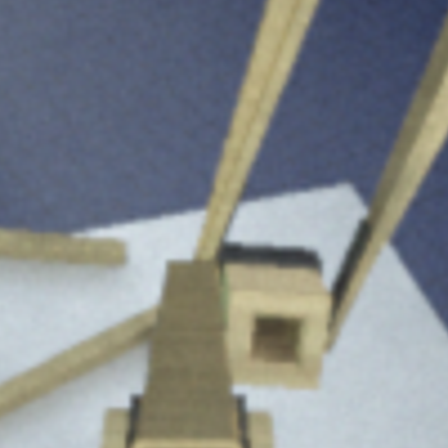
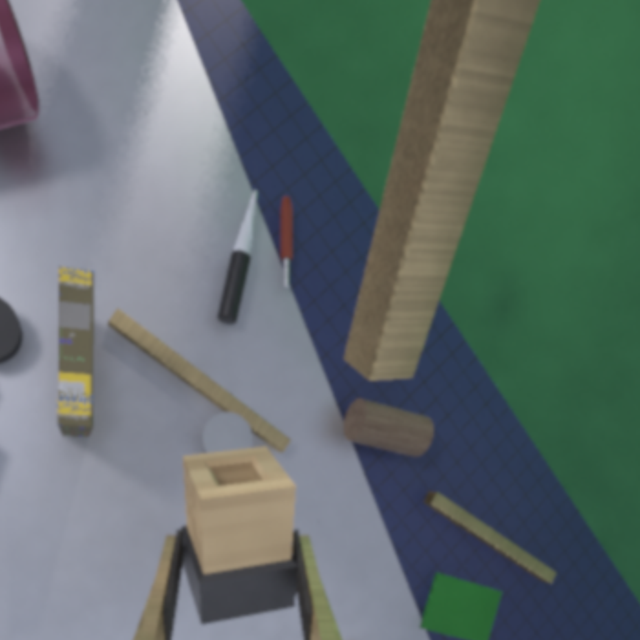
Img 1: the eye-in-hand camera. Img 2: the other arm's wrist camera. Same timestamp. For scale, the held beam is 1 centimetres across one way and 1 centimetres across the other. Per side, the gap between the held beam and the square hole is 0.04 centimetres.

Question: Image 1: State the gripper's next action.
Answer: Tilt the held beam's back end 9 degrees away from the camera, pivoting on its tip. Turn it 5 degrees clockwise, as seen from its back end. Shift the held beam 13.7 mm right and 26.8 mm away from the camera. Then push it straight in.
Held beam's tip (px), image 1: [191, 284]
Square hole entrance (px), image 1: [275, 341]
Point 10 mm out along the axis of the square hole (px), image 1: [281, 356]
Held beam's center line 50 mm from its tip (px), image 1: [190, 331]
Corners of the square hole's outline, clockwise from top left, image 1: [254, 316], [302, 319], [297, 365], [249, 362]
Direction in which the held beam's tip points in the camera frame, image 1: [0.01, -0.20, 0.98]
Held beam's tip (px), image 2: [377, 367]
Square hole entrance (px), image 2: [236, 470]
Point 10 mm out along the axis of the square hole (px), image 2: [236, 431]
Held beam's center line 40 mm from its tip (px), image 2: [454, 101]
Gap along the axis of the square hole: 29.2 mm
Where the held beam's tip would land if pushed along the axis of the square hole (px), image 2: [358, 499]
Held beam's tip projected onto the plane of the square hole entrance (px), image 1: [184, 246]

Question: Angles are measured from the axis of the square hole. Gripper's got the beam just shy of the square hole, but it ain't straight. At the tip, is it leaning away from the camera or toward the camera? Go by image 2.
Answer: Away
